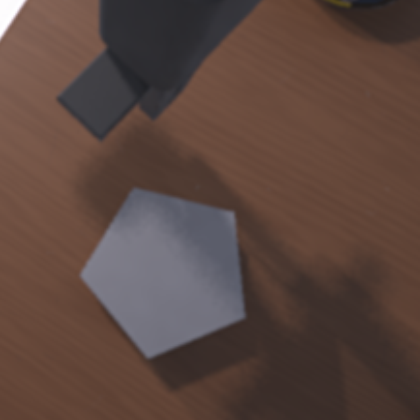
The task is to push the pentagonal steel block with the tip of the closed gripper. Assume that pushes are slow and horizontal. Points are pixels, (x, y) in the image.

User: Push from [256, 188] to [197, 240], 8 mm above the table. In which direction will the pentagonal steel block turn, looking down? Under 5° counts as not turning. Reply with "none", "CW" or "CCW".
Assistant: none
